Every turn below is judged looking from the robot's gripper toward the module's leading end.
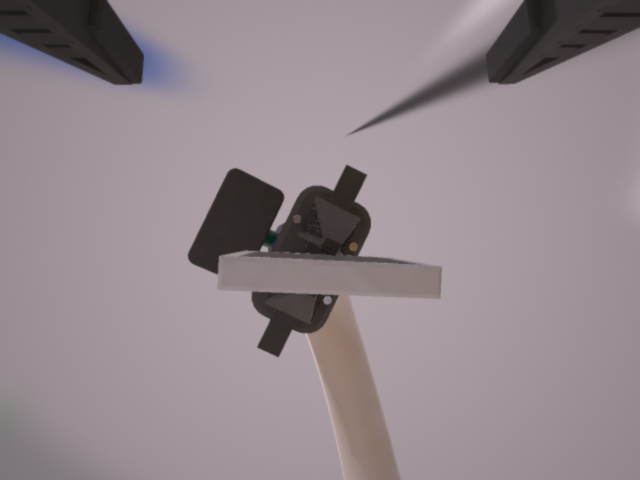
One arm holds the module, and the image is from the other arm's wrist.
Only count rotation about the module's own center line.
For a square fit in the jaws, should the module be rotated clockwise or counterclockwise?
Counterclockwise
